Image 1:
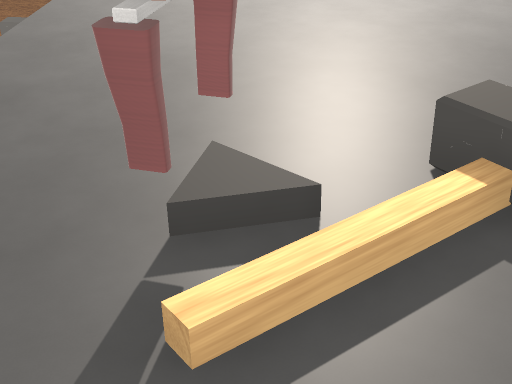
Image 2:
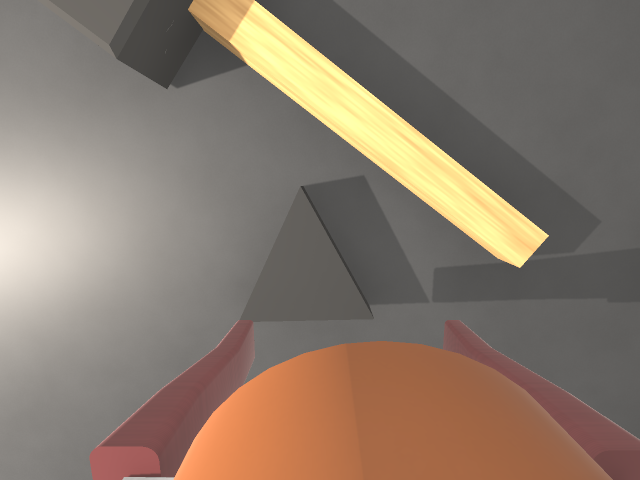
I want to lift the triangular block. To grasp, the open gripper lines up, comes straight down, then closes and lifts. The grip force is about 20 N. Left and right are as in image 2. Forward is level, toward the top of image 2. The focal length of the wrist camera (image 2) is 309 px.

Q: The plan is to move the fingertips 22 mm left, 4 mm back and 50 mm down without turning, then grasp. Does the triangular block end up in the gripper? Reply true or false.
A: true
